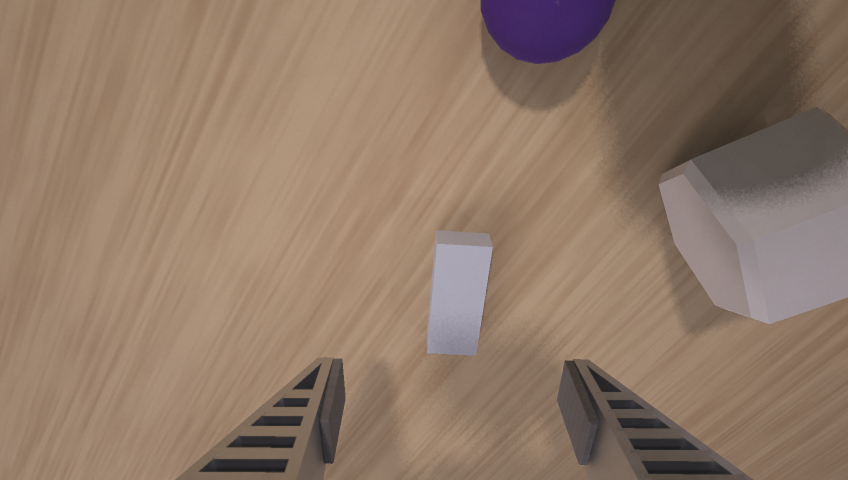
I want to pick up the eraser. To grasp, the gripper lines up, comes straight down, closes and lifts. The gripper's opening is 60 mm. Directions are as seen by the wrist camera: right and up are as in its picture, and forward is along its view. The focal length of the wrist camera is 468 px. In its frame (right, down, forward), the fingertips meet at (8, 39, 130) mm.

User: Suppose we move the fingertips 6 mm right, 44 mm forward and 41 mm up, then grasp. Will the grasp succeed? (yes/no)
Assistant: yes

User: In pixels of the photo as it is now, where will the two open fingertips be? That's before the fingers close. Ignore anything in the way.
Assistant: (381, 231) and (543, 233)

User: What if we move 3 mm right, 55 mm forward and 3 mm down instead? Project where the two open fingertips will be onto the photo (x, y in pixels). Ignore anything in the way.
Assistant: (375, 344) and (527, 345)

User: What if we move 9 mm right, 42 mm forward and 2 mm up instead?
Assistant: (388, 339) and (552, 340)
